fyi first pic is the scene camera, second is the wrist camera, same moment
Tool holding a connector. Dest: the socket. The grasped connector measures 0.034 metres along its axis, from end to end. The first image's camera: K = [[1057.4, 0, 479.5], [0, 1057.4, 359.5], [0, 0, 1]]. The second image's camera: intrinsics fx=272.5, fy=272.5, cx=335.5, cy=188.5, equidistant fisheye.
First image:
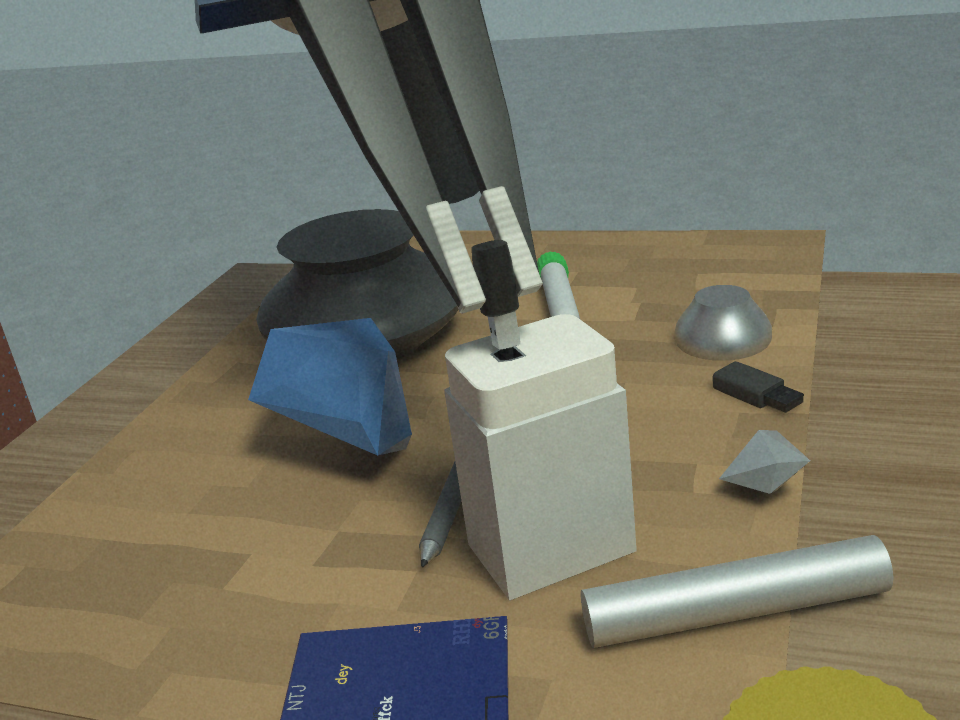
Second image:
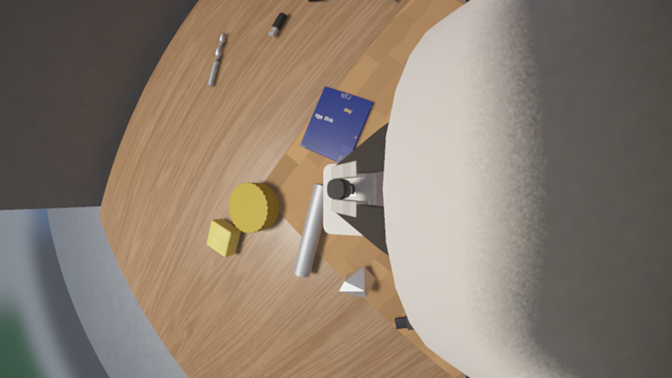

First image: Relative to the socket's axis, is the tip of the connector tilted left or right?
Right

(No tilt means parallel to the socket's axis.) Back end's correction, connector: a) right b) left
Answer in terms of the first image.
a

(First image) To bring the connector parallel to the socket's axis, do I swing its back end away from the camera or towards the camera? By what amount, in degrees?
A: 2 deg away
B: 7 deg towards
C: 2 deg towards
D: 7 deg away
B

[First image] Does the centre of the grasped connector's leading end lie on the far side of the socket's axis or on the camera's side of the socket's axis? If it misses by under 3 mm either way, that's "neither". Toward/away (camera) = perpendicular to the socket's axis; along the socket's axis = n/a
neither

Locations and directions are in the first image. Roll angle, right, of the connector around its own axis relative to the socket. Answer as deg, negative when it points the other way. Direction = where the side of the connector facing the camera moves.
0
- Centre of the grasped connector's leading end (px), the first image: [505, 344]
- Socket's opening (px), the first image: [507, 354]
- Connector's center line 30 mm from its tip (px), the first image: [491, 257]
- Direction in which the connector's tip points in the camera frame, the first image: [0.16, 0.92, 0.35]
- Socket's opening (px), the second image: [348, 188]
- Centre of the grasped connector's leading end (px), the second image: [346, 188]
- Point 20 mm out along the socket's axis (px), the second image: [338, 188]
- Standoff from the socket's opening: 3.5 mm
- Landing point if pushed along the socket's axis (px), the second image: [348, 188]
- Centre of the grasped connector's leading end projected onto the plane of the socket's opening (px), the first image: [507, 354]
